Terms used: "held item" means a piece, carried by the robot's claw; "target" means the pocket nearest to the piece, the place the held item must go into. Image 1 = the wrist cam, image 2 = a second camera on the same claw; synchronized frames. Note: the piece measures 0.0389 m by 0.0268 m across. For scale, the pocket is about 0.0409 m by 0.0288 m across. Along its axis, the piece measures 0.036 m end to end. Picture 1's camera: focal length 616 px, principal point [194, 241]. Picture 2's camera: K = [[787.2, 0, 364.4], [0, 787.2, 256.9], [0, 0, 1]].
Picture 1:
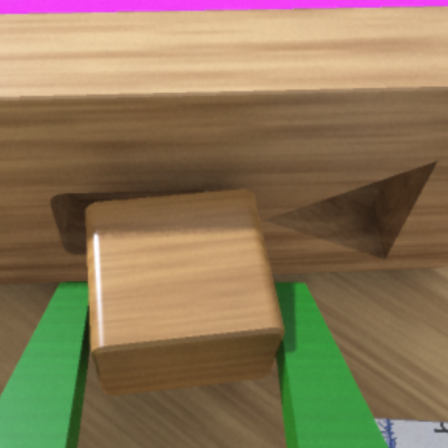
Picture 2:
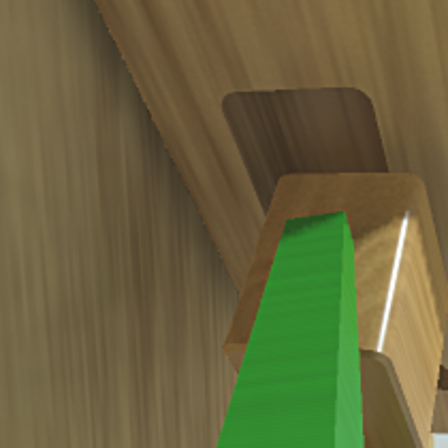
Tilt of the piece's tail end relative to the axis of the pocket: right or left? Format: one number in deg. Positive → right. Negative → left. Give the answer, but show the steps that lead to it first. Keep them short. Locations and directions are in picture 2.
Leading end at [370, 240]
10 mm back along its center line: [360, 282]
If it were straight, that would be at [359, 280]
The difference has a component of 1.9 px right
At about 5.43 px/mm, that's 1.9 / 5.43 = 0.3 mm
Its tail end leans asin(0.3 / 10) = 2° that way, so its leading end points left
Answer: +2

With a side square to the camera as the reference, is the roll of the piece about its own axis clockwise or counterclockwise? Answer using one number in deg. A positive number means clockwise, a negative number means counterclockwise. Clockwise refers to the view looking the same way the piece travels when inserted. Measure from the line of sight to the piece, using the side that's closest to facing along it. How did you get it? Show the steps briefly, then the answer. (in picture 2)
Across its leading end, its midline runs from [308, 239] to [434, 240]
Square to the camera, that would run from [306, 225] to [433, 254]
So it's rolled about 20° counterclockwise
Answer: -20

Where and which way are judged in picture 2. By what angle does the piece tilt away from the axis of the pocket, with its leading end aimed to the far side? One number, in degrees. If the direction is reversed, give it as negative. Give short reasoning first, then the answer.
If it were straight, the piece would be seen about 49° from end-on
It's seen about 53° from end-on
Its tail end leans 53 - 49 = 4° to the far side, so its leading end points to the near side
Answer: -4

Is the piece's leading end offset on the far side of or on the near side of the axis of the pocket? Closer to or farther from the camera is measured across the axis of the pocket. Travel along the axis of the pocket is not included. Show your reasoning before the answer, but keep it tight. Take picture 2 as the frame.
Picture 2: leading end at [370, 240], pocket at [317, 176]
Picture 1: leading end at [171, 226], pocket at [134, 224]
Let g be the gap along the axis, d the offset away from picture 2's camera, and s the offset to the right in picture 2
s ≈ 13.2 mm
In picture 2 it looks 8.1 mm out along the axis: 0.72 g + 0.7 d - 0.04 s = 8.1
In picture 1 it looks 8.8 mm across the axis (right is positive): 0.93 d + 0.36 s = 8.8
Solving: g = 7.8 mm, d = 4.4 mm
Answer: far side
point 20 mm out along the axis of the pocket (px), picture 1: [134, 291]
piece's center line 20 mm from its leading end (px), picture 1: [180, 298]
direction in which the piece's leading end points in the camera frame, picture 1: [-0.13, -0.83, 0.54]
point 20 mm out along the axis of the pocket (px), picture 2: [290, 253]
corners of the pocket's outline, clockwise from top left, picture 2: [214, 92], [368, 85], [407, 248], [277, 247]
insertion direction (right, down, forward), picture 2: [0.20, -0.74, 0.64]
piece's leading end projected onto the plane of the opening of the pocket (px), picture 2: [377, 211]
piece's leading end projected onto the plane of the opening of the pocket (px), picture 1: [170, 200]
